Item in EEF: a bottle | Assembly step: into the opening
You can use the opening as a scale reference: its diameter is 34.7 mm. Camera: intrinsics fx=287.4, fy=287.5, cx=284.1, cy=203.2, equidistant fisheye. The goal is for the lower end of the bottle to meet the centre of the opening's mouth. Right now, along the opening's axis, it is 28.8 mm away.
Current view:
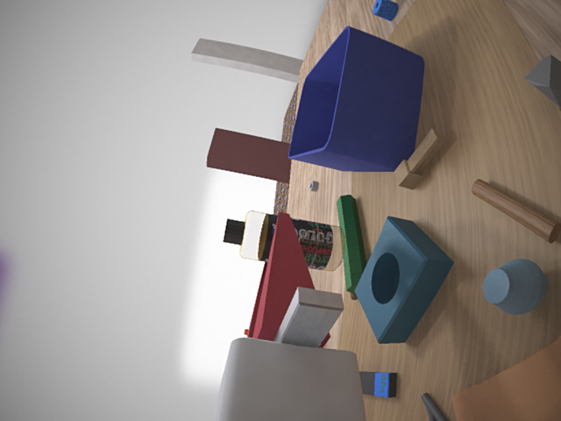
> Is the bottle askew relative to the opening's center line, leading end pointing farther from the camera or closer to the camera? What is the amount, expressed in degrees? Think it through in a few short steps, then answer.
If it were straight, the bottle would be seen about 67° from end-on
It's seen about 67° from end-on
Its tail end leans 67 - 67 = 0°
Answer: 0 degrees
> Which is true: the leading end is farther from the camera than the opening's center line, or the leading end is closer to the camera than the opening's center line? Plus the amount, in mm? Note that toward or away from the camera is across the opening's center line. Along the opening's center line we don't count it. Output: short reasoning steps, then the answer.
Leading end at (337, 249), opening at (384, 278)
Gap along the axis ≈ 28.8 mm
Pushed straight in, it lands at (372, 254)
Its miss has a component of 15.1 px farther from the camera
Scale that way ≈ 0.73 px/mm
Offset = 15.1 / 0.73 = 20.7 mm
Answer: 20.7 mm farther
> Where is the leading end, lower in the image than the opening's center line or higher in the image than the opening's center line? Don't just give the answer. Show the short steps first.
Leading end at (337, 249), opening at (384, 278)
Gap along the axis ≈ 28.8 mm
Pushed straight in, it lands at (372, 254)
Its miss has a component of 22.4 px up in the image
Scale that way ≈ 1.43 px/mm
Offset = 22.4 / 1.43 = 15.7 mm
Answer: higher
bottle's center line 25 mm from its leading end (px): (302, 243)
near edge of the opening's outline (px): (399, 281)
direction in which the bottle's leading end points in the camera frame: [0.96, 0.19, 0.19]
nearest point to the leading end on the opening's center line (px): (346, 274)
